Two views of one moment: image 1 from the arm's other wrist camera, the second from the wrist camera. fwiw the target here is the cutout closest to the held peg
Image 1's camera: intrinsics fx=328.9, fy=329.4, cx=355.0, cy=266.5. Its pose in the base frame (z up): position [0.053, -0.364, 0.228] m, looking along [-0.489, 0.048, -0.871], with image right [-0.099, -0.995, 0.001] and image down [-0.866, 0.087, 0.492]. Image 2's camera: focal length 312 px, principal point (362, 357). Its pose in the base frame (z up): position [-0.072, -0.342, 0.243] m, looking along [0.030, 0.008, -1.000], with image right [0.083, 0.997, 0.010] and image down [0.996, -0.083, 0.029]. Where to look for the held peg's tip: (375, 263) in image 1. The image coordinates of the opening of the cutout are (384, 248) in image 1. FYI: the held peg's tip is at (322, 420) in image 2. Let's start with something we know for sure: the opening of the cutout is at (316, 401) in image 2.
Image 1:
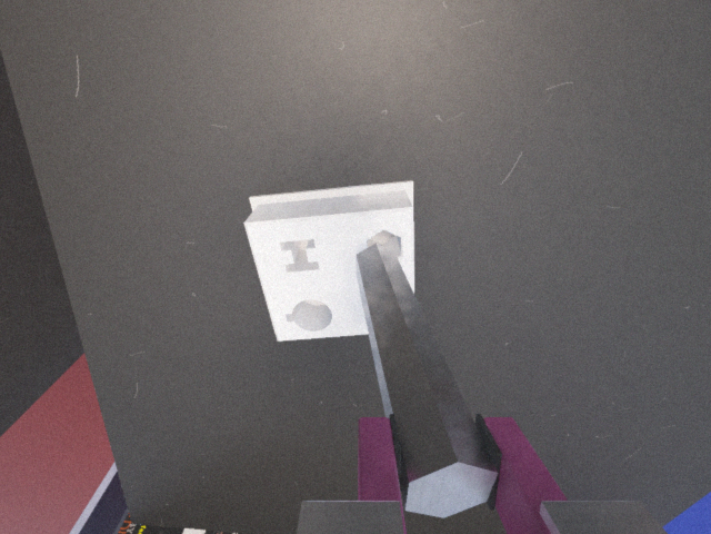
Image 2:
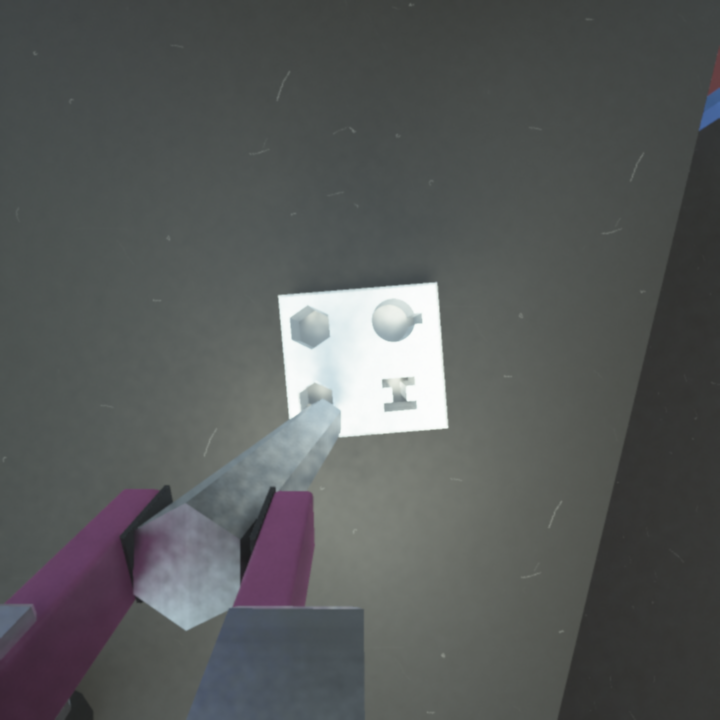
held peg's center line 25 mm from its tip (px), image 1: (383, 287)
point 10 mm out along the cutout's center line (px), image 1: (385, 256)
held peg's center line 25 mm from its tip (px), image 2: (311, 432)
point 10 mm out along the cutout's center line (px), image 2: (314, 403)
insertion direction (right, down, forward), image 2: [-0.01, -0.03, 1.00]
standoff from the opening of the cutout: 30 mm
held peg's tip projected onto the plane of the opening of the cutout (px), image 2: (327, 410)
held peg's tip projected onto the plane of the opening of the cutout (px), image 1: (372, 240)

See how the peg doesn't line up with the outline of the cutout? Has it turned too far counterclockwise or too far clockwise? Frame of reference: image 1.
clockwise

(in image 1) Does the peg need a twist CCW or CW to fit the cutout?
It needs a 5.7° twist CCW.

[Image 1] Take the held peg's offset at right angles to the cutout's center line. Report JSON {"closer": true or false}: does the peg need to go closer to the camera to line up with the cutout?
{"closer": false}

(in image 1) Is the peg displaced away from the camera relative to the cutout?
No

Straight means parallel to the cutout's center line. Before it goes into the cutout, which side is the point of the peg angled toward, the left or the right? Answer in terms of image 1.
It's angled toward the left.

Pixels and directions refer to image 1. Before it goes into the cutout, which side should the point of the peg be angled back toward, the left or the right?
It should be angled back toward the right.
